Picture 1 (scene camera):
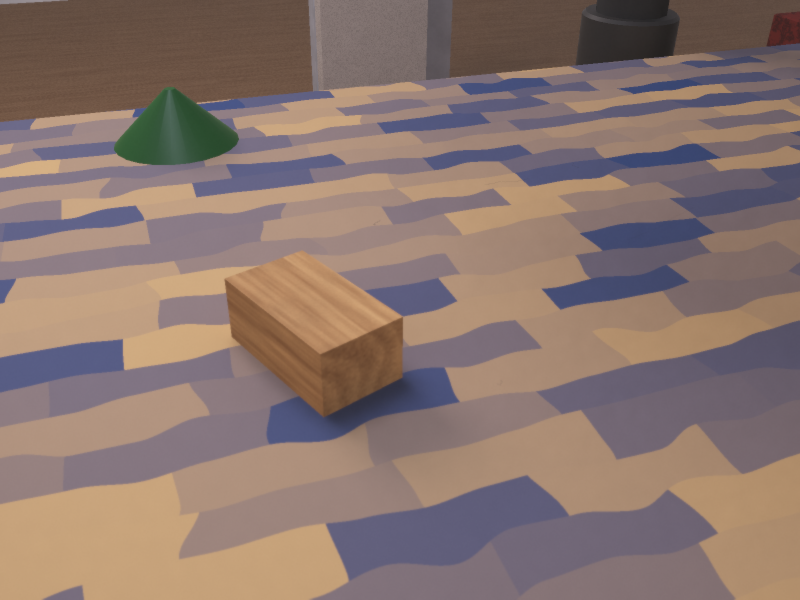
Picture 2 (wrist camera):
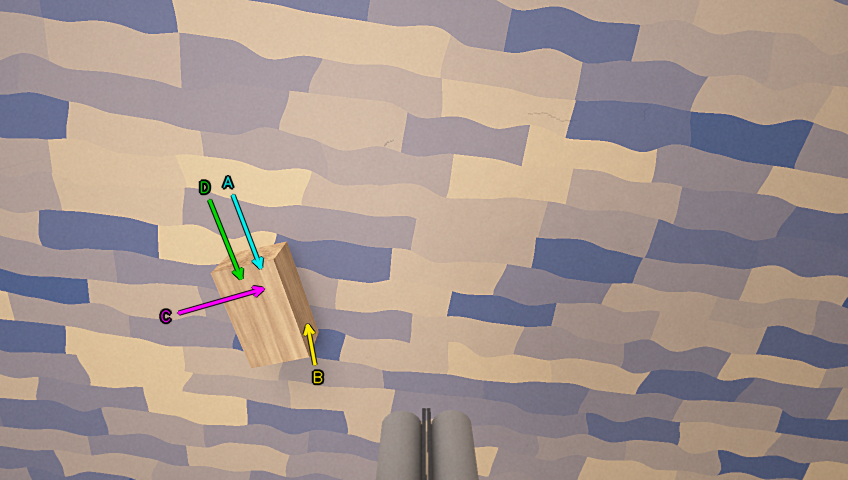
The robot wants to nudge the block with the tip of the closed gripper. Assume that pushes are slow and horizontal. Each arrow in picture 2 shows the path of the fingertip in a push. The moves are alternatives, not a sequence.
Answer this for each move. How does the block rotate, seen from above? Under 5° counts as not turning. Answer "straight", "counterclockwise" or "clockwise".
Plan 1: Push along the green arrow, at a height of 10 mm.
counterclockwise
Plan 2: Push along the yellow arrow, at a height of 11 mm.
counterclockwise
